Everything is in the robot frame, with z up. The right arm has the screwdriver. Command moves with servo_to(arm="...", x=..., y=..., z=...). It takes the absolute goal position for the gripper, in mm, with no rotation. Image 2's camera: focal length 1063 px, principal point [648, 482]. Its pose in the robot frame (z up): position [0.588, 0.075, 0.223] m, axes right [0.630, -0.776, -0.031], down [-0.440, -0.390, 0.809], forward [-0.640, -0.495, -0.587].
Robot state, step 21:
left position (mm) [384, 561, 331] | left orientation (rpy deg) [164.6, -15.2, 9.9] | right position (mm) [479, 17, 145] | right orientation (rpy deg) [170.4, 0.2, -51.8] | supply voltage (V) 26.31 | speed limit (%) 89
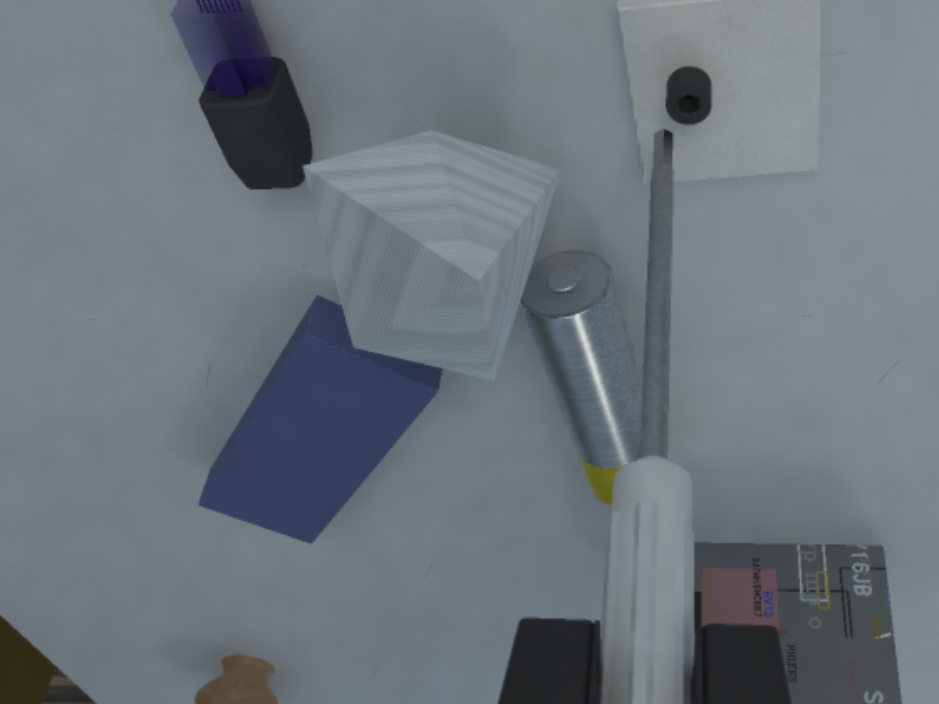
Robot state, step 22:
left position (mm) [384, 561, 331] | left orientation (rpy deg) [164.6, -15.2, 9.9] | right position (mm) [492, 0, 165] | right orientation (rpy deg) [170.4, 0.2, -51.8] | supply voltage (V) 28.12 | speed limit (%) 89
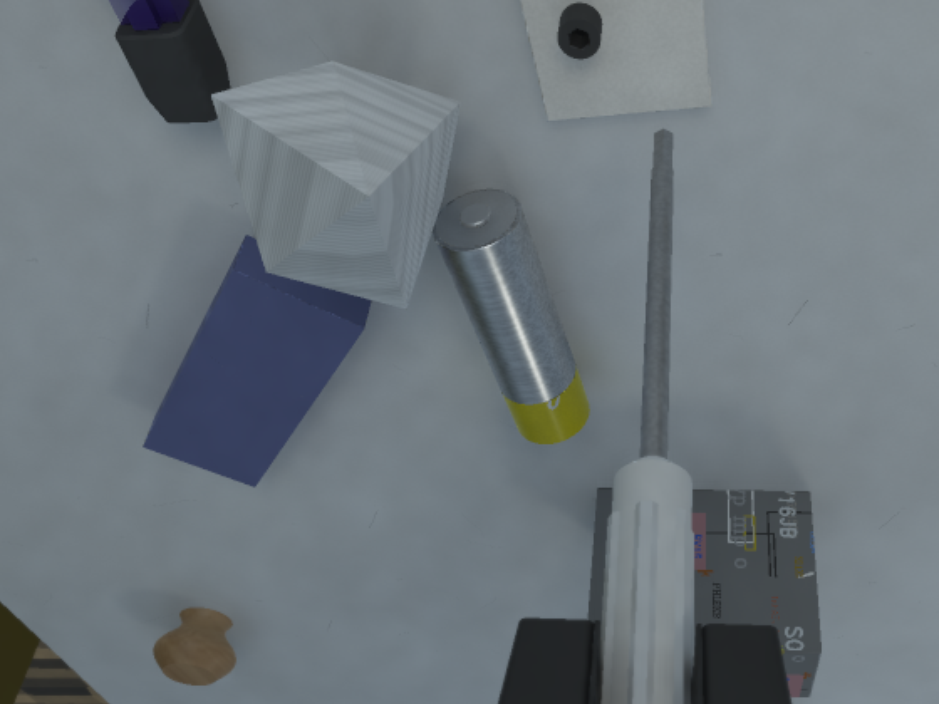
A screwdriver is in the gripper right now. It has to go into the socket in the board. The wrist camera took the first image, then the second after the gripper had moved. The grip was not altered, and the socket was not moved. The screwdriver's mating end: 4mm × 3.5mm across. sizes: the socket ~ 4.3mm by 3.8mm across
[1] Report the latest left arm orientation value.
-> [164.6, -15.2, 9.9]

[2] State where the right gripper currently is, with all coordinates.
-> [492, 0, 165]
